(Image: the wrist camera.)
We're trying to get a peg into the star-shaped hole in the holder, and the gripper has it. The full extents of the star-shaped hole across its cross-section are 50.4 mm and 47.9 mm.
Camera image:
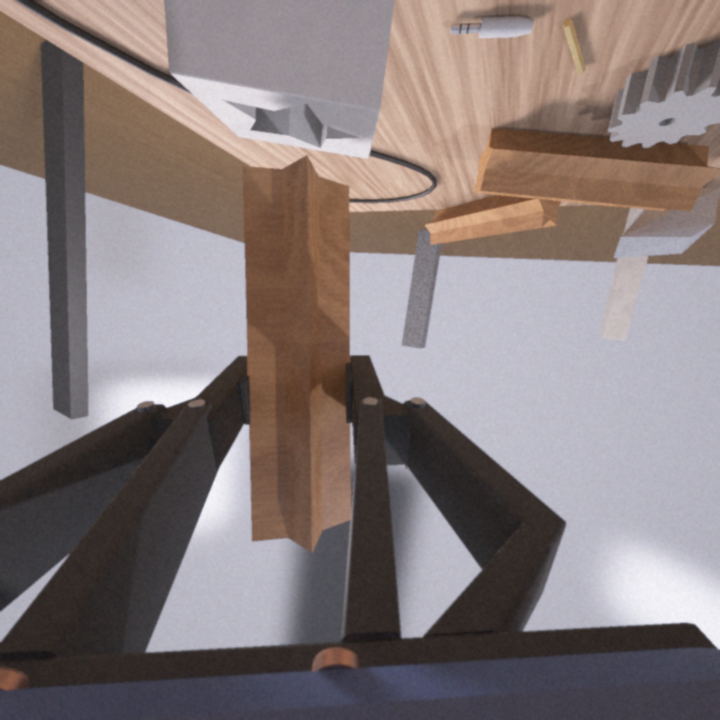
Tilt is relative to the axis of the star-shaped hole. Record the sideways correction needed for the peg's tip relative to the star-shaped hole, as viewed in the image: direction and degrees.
Right, 4°

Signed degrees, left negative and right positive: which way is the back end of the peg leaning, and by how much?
+4°

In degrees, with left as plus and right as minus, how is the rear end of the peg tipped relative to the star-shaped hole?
-4°

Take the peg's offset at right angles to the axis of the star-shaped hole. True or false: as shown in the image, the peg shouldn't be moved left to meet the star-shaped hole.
False

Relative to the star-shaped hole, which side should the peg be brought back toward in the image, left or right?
Left

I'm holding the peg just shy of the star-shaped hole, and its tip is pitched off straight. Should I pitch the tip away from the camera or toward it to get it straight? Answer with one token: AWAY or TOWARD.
TOWARD

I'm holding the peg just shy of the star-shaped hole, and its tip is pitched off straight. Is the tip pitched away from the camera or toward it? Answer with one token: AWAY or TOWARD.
AWAY

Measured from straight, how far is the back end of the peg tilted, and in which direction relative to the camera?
19°, toward the camera

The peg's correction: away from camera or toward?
Toward the camera.
